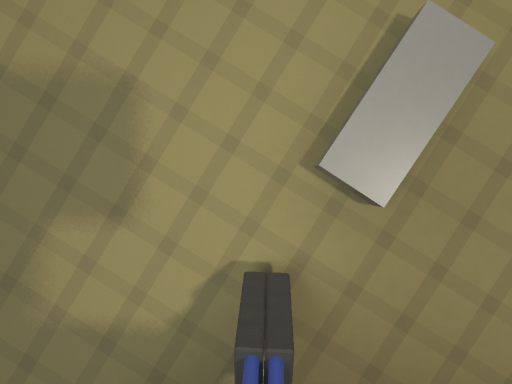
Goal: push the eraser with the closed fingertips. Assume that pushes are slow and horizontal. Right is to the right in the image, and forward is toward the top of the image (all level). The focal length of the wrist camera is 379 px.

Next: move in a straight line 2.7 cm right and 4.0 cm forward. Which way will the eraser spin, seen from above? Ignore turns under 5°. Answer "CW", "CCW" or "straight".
straight
